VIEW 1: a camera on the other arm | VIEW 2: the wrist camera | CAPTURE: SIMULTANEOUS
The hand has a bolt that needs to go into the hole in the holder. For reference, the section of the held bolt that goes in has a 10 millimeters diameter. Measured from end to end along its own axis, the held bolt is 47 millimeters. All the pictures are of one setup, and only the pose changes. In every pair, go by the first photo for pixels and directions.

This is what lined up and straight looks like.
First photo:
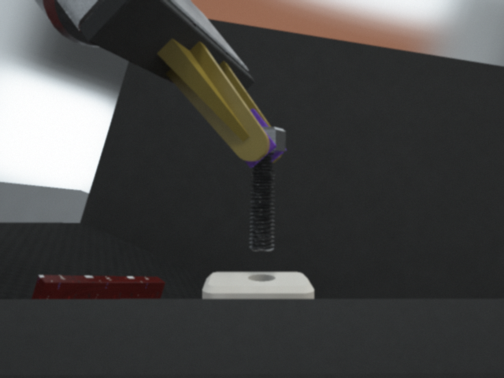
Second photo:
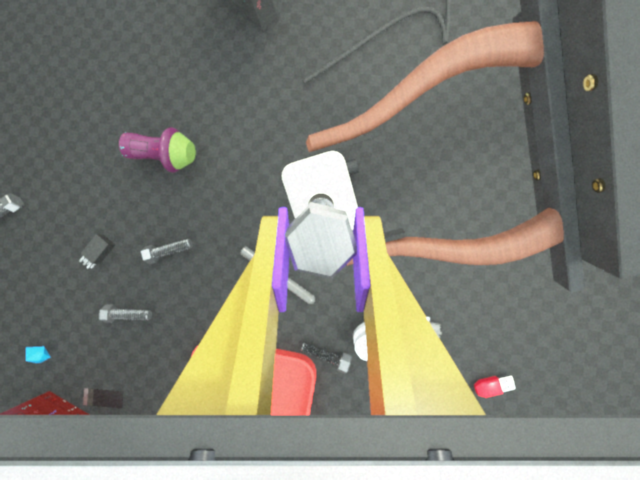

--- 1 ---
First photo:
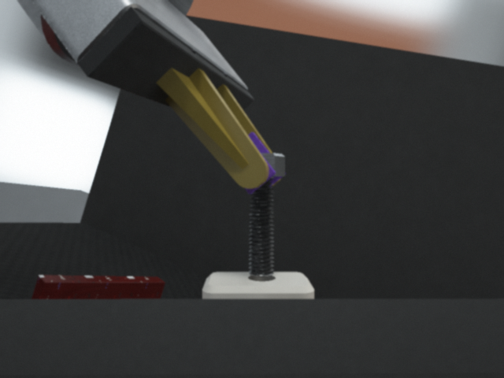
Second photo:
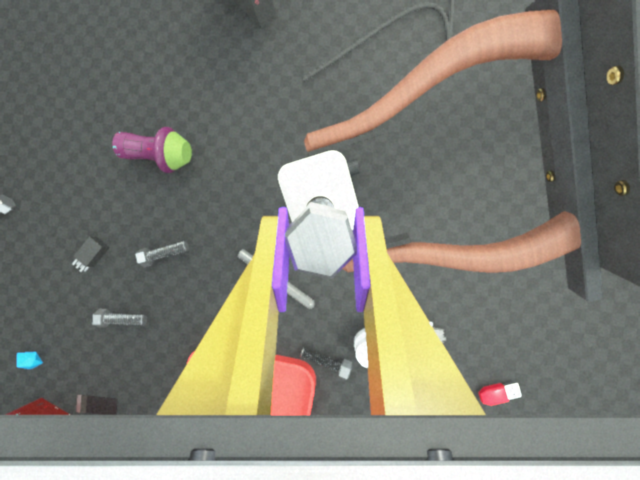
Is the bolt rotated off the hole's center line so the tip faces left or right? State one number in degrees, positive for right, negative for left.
0
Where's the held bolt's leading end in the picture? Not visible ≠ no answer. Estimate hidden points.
[261, 274]
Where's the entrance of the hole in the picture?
[261, 277]
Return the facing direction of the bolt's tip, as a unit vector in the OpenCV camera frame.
[0.00, 1.00, 0.03]

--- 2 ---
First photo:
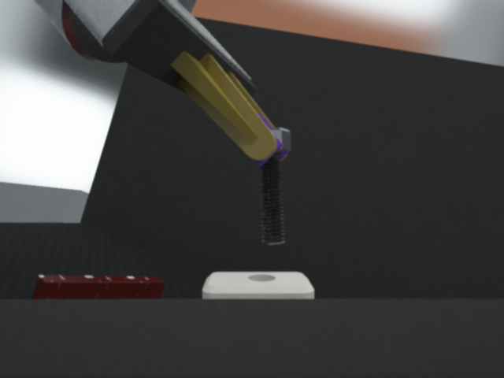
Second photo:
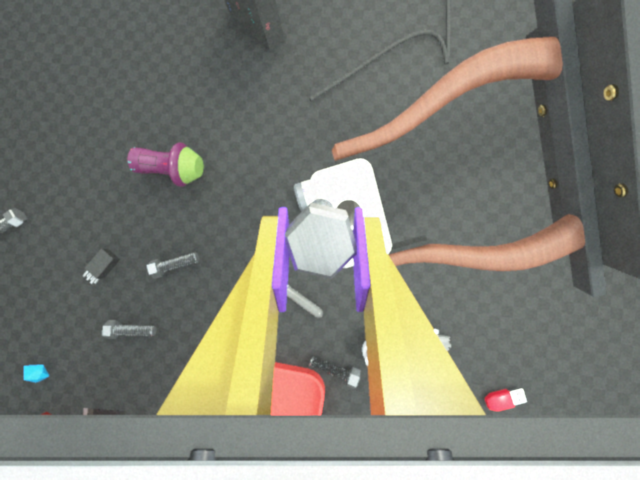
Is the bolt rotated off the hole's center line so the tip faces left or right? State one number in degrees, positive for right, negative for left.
3
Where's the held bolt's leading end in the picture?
[273, 242]
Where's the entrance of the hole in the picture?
[261, 277]
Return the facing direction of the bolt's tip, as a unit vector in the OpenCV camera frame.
[0.04, 1.00, -0.01]

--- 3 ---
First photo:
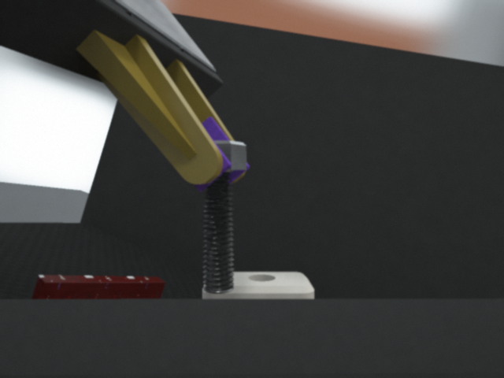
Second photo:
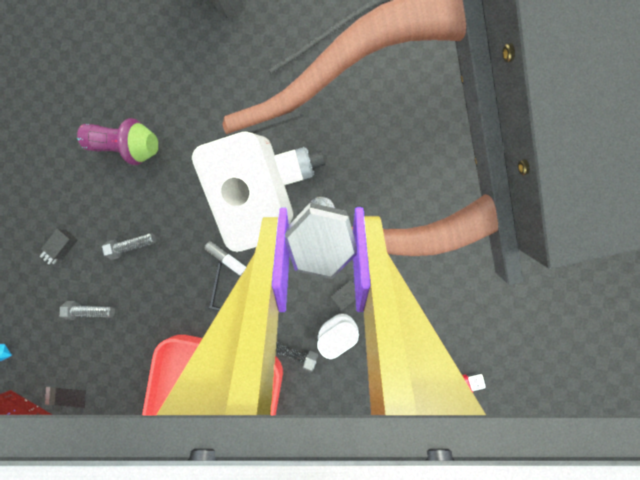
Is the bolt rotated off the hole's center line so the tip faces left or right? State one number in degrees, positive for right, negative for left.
0
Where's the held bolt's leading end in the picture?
[218, 289]
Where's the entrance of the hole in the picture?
[261, 277]
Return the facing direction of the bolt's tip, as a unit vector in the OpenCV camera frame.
[0.00, 1.00, 0.03]

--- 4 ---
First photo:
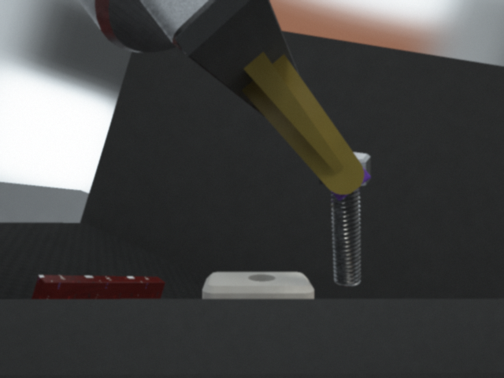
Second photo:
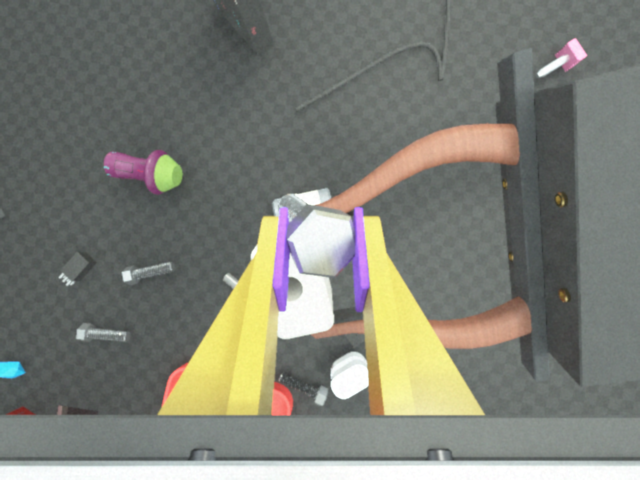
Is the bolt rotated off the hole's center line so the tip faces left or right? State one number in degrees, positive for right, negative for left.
3
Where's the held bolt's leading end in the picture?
[347, 280]
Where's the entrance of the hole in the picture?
[261, 277]
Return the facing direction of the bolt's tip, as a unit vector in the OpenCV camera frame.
[0.09, 0.96, 0.27]

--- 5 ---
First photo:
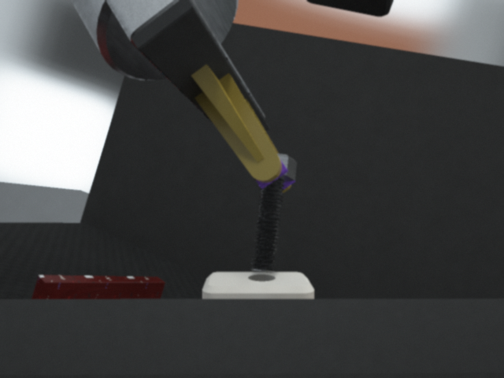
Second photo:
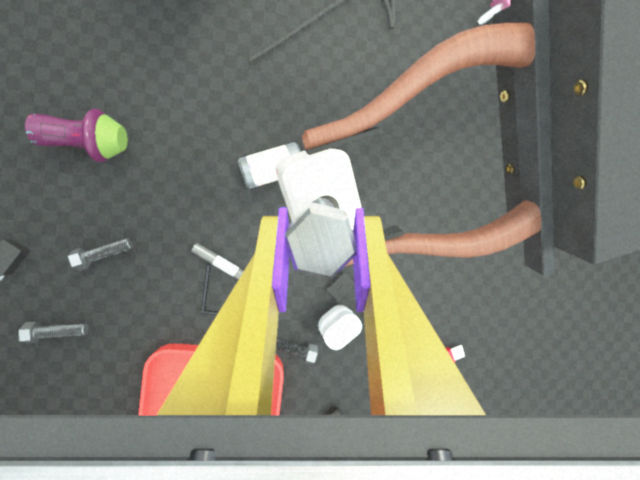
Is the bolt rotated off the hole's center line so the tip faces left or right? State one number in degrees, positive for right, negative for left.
-6
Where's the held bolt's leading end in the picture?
[262, 271]
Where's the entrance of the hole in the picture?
[261, 277]
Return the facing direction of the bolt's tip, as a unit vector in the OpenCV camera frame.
[-0.12, 0.98, -0.17]
